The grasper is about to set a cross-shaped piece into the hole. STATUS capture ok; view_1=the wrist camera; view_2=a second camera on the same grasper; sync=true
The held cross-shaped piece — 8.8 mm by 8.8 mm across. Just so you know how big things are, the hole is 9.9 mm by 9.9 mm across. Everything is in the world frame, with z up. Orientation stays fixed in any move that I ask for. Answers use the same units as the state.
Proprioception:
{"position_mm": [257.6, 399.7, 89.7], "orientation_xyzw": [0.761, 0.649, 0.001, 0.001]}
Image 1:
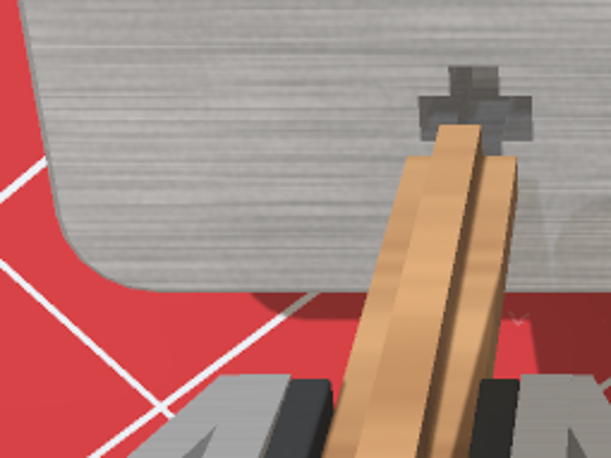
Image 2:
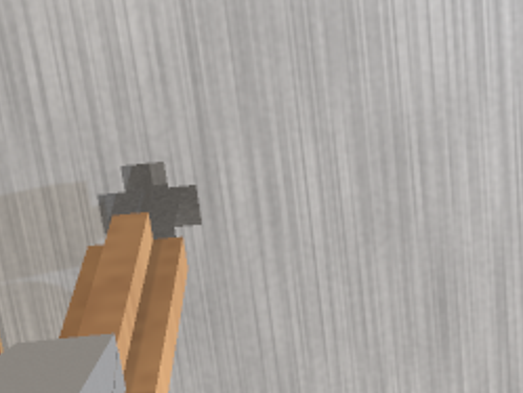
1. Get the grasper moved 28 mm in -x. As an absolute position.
[229.6, 399.7, 89.7]
